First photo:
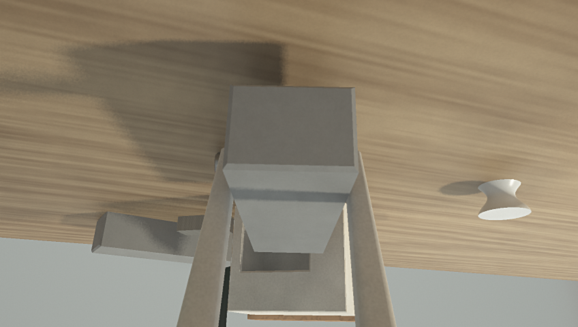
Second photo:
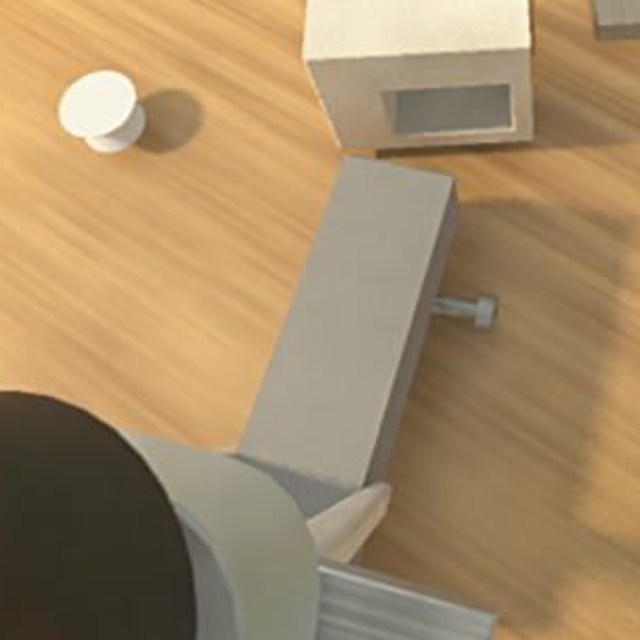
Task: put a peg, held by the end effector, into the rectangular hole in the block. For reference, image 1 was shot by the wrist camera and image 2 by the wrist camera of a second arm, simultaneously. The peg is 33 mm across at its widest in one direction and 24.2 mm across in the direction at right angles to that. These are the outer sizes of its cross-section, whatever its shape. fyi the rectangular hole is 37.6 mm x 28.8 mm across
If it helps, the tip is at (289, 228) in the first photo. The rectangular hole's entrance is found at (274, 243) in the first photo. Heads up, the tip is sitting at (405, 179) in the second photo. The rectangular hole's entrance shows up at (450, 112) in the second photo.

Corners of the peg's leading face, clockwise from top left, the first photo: (259, 206), (320, 207), (320, 251), (257, 249)
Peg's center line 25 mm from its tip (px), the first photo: (289, 214)
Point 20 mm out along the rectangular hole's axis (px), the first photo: (262, 235)
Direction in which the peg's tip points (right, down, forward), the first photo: [0.00, 0.38, 0.92]
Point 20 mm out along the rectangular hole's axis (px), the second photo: (450, 171)
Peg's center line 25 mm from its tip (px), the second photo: (380, 258)
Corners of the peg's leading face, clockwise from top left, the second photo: (350, 153), (451, 174), (457, 204), (363, 184)
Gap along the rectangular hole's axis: 20.5 mm
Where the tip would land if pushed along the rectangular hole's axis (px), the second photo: (406, 118)
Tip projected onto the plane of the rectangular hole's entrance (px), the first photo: (299, 237)
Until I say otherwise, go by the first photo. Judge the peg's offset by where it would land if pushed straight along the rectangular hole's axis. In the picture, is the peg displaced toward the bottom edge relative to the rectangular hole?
No
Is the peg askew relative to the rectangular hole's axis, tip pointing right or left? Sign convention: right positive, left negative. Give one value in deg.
-16
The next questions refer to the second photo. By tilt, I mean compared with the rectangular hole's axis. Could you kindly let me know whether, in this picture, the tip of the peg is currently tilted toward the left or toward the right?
The tip is tilted toward the right.
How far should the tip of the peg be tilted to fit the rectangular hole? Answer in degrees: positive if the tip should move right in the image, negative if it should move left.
-16°
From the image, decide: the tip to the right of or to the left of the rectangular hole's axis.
Left
